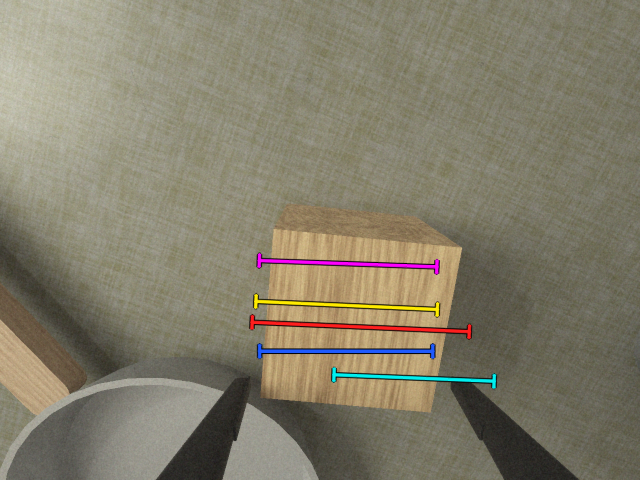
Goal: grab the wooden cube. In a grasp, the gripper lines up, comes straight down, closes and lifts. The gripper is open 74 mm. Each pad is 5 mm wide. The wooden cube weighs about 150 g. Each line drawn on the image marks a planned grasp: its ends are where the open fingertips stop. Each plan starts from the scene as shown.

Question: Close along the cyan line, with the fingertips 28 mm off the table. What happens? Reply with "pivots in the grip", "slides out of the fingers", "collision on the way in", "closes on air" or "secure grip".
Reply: closes on air

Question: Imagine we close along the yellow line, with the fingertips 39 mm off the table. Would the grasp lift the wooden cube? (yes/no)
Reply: yes

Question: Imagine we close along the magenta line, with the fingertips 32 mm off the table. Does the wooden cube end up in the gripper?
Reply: Yes.

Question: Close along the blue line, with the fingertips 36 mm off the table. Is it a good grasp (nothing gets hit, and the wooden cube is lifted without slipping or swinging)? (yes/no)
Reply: yes
